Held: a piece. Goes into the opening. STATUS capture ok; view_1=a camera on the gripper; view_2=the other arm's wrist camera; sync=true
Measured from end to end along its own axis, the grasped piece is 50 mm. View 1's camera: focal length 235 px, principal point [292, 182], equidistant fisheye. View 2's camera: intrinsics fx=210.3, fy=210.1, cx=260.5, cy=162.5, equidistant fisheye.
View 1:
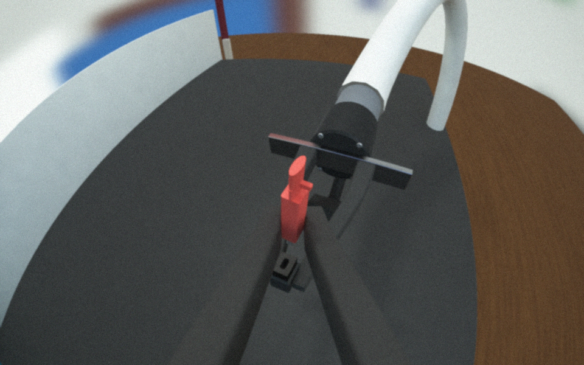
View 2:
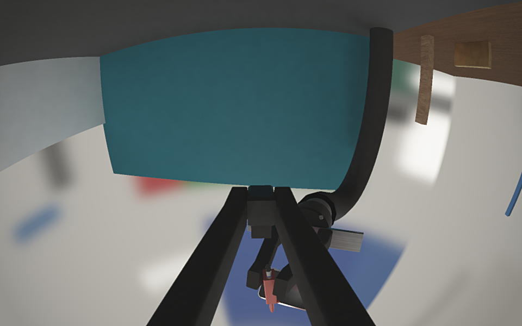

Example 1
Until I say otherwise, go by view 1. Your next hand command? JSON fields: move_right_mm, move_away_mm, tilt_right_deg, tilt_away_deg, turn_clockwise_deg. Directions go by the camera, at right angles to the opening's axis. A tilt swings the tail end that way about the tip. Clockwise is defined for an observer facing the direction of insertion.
{"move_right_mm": -4.1, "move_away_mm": 1.5, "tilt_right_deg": -2, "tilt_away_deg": 6, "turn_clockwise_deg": -1}
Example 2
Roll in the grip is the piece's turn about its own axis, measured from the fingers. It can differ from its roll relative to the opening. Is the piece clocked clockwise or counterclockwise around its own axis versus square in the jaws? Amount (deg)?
Clockwise, 26 degrees
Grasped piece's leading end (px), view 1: [291, 239]
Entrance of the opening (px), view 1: [284, 263]
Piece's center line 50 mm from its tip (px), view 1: [297, 165]
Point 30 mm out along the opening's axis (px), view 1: [283, 234]
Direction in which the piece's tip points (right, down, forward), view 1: [-0.04, 0.66, 0.75]
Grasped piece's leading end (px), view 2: [268, 267]
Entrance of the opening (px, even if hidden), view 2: [261, 230]
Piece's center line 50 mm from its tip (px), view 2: [271, 306]
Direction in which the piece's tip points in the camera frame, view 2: [-0.08, -0.93, -0.36]
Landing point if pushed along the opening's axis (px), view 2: [269, 231]
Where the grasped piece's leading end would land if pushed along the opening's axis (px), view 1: [291, 265]
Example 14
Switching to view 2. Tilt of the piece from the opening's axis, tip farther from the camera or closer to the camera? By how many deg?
Closer, 5 degrees
